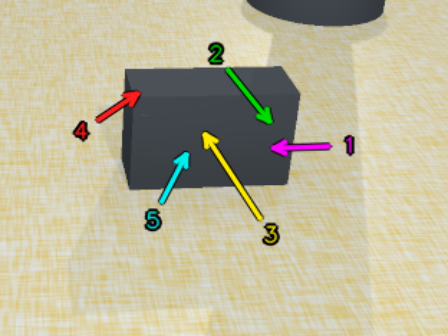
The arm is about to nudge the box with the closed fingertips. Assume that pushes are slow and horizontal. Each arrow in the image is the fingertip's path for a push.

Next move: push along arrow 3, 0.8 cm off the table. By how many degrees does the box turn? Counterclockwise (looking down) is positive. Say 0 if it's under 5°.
55
